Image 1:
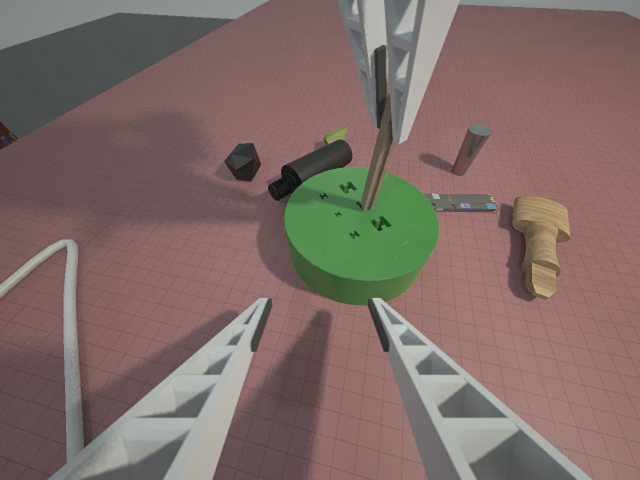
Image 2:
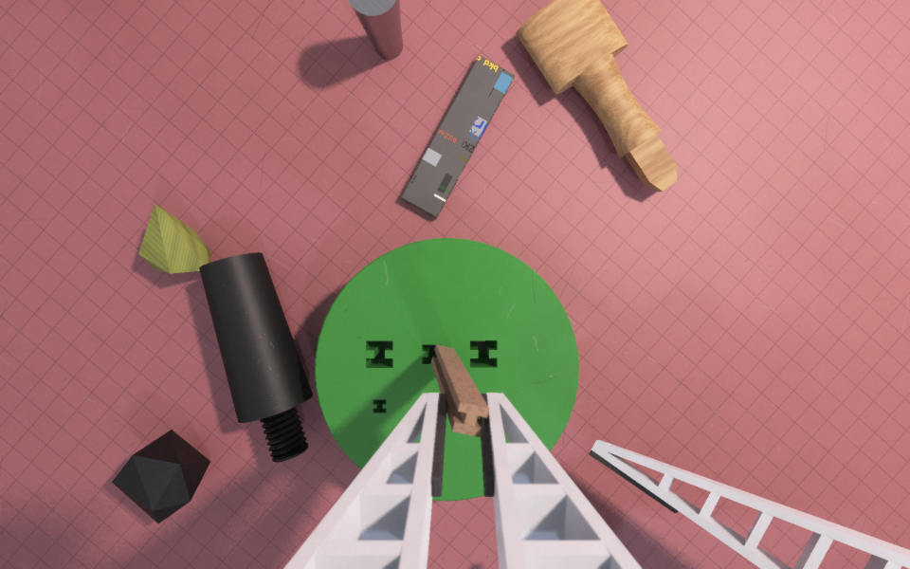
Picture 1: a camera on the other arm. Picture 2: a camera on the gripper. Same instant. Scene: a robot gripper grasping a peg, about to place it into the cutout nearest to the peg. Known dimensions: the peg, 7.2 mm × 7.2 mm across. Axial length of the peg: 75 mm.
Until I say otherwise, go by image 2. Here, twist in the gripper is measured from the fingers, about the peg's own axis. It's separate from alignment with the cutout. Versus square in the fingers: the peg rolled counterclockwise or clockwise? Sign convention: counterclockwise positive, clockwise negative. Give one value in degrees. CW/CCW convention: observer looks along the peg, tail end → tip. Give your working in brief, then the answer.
Across its tip, its midline runs from [433, 353] to [451, 357]
Square in the fingers, that would run from [433, 355] to [451, 355]
So it's rolled about 15° clockwise
So: -15
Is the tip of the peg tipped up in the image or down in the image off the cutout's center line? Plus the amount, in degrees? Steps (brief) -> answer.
Tip at [442, 355]
50 mm back along its center line: [458, 390]
If it were straight, that would be at [437, 386]
The difference has a component of 4.6 px down in the image
At about 3.48 px/mm, that's 4.6 / 3.48 = 1.3 mm
Its tail end leans asin(1.3 / 50) = 1° that way, so its tip points up in the image
So: 1° up
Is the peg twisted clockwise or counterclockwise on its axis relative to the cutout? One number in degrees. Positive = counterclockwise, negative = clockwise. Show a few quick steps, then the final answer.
Across its tip, its midline runs from [433, 353] to [451, 357]
Matched to the cutout, that would run from [433, 355] to [451, 355]
So it's rolled about 15° clockwise
So: -15
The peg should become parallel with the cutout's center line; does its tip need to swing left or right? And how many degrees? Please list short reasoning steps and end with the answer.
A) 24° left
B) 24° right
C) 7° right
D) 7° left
Tip at [442, 355]
50 mm back along its center line: [458, 390]
If it were straight, that would be at [437, 386]
The difference has a component of 20.2 px right
At about 3.5 px/mm, that's 20.2 / 3.5 = 5.8 mm
Its tail end leans asin(5.8 / 50) = 7° that way, so its tip points left
So: C
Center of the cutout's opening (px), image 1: [363, 204]
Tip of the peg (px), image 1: [367, 205]
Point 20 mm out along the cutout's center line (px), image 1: [367, 181]
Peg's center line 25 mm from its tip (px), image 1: [374, 179]
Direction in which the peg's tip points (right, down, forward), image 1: [-0.03, 0.52, 0.85]
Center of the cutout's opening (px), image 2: [431, 354]
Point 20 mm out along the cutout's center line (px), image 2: [428, 364]
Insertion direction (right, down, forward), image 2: [-0.02, -0.03, 1.00]
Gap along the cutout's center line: 2.3 mm
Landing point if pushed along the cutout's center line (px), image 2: [442, 354]
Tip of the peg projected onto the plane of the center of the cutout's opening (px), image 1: [366, 207]
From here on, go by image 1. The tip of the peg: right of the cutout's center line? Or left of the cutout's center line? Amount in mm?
2.9 mm right
